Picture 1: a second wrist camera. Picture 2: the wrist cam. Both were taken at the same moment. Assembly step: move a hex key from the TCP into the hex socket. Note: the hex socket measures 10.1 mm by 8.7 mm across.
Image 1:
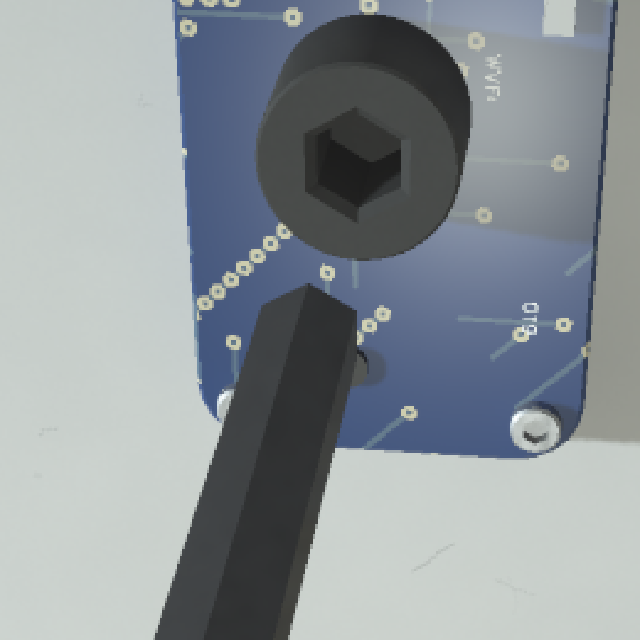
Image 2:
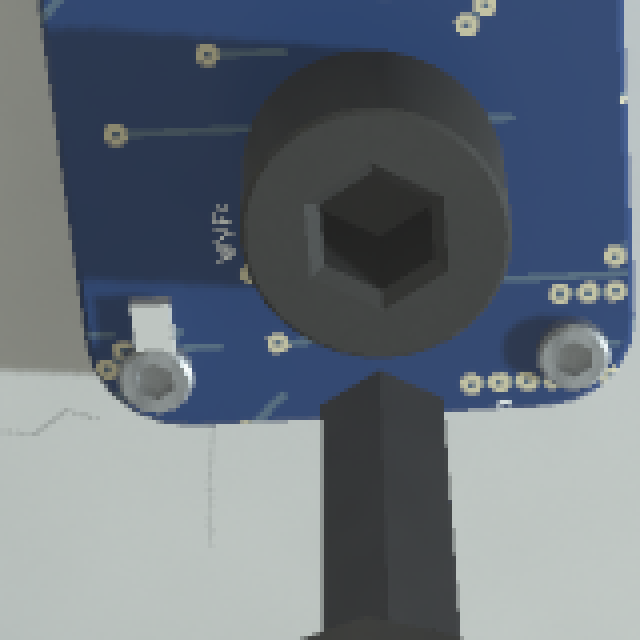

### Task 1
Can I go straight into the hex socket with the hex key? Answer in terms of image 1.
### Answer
Yes. It's lined up and straight, so guide it straight in.
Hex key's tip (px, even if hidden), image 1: (310, 329)
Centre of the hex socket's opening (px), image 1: (357, 166)
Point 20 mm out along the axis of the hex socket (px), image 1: (331, 257)
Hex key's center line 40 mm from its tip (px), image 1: (235, 594)
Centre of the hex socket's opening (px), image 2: (376, 237)
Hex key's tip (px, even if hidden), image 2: (384, 429)
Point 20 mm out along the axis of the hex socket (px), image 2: (381, 346)
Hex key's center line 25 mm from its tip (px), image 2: (391, 603)
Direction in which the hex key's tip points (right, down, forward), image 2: [-0.15, -0.55, 0.82]
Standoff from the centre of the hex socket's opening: 34 mm
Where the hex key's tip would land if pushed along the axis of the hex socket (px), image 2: (377, 236)
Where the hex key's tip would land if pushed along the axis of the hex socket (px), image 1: (357, 166)
